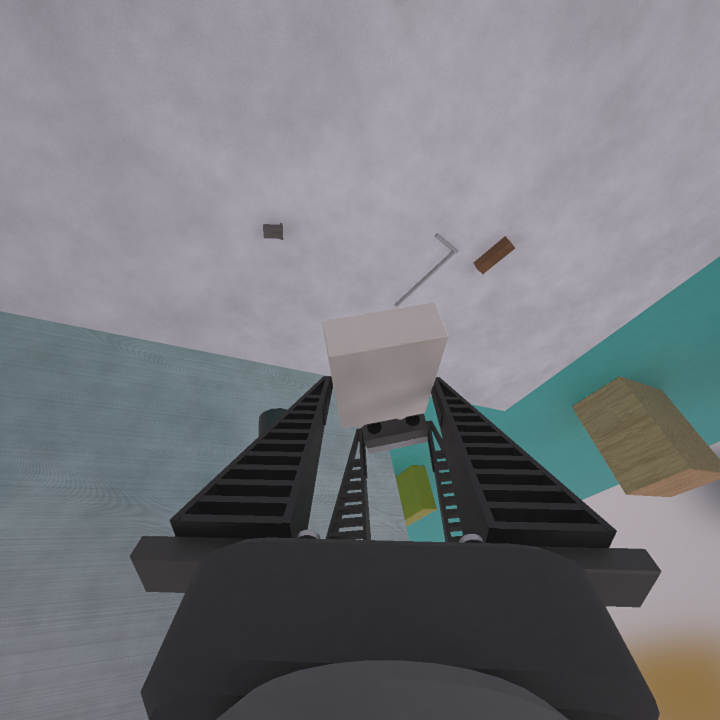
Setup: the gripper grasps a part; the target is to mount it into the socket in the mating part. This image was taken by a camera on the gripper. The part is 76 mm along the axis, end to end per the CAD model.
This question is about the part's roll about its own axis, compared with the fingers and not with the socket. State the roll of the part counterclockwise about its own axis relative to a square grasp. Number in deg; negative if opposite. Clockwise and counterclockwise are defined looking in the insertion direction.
12
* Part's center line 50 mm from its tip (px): [381, 367]
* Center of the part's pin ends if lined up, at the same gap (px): [391, 413]
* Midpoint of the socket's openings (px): [393, 423]
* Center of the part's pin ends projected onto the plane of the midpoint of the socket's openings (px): [381, 425]

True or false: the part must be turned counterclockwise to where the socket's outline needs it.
False
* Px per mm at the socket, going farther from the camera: 1.7

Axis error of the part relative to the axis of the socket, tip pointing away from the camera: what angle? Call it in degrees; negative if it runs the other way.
0

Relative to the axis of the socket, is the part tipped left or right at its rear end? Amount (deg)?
Right, 7°

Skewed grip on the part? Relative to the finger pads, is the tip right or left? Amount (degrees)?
0°

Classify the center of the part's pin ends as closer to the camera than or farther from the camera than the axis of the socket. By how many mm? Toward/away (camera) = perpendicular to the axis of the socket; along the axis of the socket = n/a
Closer, 0.4 mm

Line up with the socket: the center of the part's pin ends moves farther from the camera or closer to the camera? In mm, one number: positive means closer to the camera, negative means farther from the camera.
-0.4
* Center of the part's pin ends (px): [379, 416]
